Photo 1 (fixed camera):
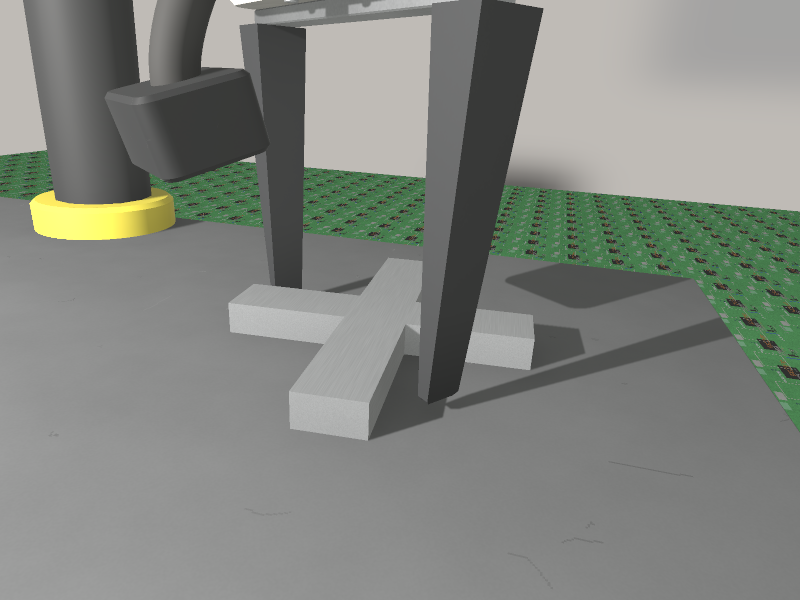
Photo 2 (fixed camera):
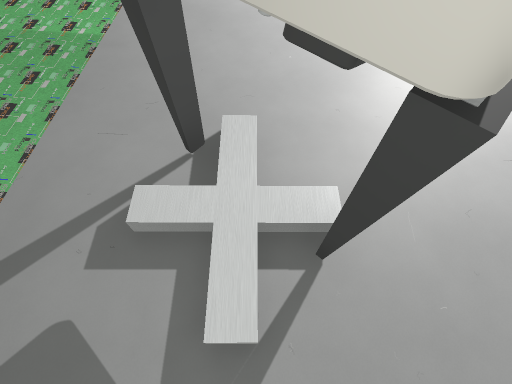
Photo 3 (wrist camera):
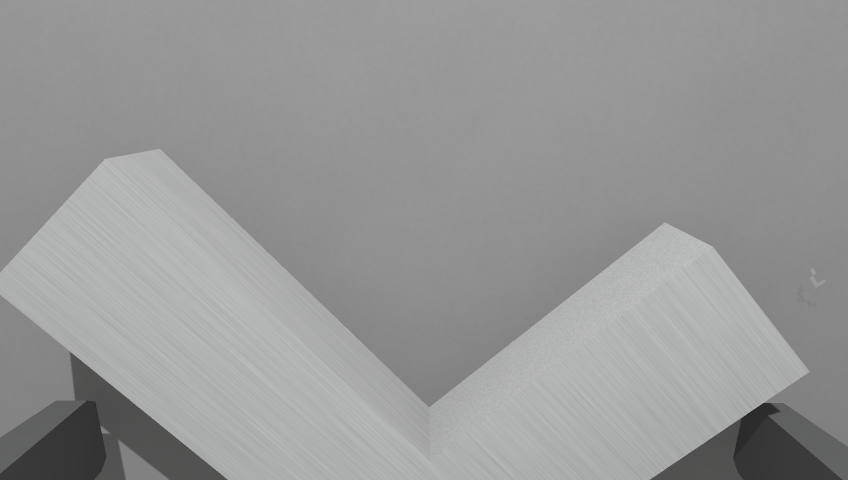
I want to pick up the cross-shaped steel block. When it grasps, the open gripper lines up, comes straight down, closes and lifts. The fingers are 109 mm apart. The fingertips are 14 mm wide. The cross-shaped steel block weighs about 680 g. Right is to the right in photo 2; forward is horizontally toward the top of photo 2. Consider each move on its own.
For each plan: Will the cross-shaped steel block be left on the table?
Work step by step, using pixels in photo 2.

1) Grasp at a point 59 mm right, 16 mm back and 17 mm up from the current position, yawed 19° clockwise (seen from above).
Open fingertips: (303, 138) and (425, 287)
Their height above the table: 21 mm
Way in: clear.
Between the pads: nothing. They close 8 mm short of it.
Answer: Yes.

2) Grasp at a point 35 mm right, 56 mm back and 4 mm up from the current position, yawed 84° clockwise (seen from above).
Open fingertips: (259, 375) and (361, 206)
Their height above the table: 9 mm
Way in: clear.
The fingers overlap it by 5 mm from their tips.
They only catch its edge, so the first finger pushes it aside.
Answer: Yes.
